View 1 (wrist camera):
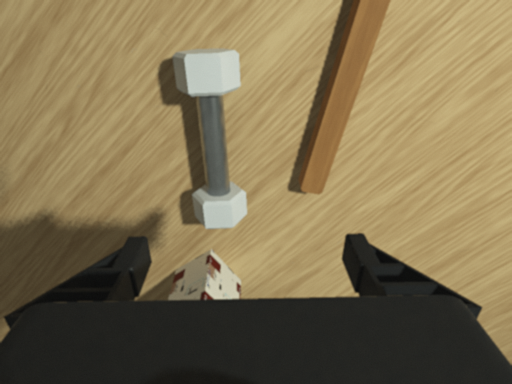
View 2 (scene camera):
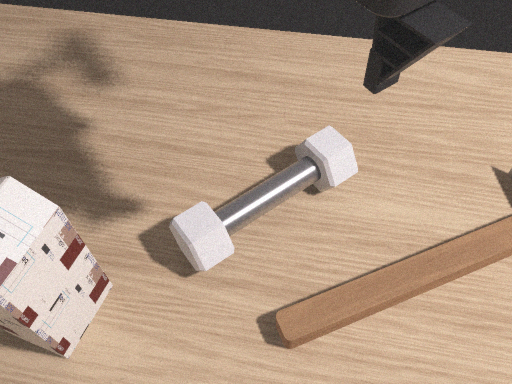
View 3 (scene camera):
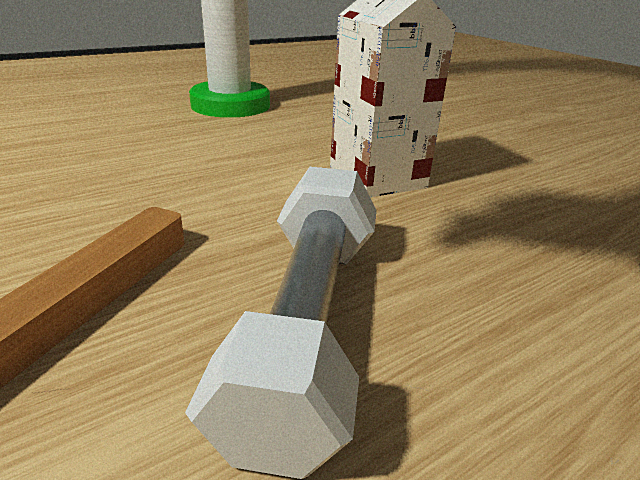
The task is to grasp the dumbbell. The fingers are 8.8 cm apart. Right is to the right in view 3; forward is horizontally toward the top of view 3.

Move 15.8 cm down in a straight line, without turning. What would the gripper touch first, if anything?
Nothing
